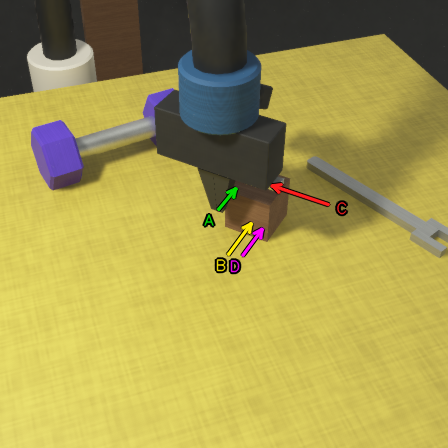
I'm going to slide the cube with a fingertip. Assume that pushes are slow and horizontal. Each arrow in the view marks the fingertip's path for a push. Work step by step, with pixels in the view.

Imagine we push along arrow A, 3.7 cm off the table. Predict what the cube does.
Center of mass: [257, 202]
Path: [218, 209] to [235, 188]
Looking along the push, its line passes 2.3 cm left of the center of mass.
Pushing on the left turns it clockwise.
Answer: It slides, and turns clockwise by about 25° (seen from above).
